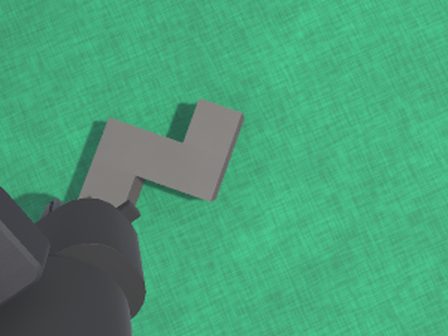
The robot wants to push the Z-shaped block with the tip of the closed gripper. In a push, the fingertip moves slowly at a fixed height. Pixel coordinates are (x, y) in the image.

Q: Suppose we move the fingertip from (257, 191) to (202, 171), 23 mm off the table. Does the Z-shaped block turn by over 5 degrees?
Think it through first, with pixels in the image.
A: In the image, it goes mostly left.
The center of mass is at (164, 159).
The push's line passes through the center of mass.
Pushing left, through the center of mass, slides it with almost no turn.
Answer: No
